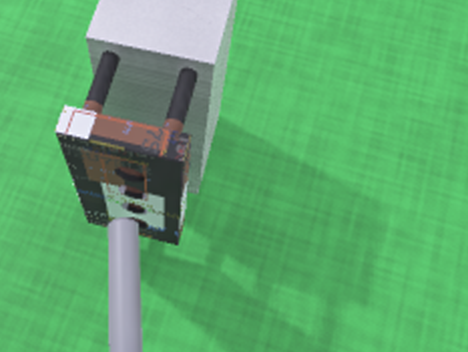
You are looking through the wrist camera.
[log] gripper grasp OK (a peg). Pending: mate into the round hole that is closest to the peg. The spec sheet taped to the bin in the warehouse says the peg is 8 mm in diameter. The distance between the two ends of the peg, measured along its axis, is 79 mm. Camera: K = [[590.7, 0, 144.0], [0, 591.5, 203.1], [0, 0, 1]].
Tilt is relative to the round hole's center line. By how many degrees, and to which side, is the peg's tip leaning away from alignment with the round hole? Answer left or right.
17 degrees, left
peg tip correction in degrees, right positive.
17
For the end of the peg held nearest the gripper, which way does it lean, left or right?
right
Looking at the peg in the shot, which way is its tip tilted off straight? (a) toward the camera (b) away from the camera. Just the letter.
b
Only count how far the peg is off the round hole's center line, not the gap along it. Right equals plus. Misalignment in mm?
2.0 mm
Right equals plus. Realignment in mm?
-2.0 mm
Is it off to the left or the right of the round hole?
right
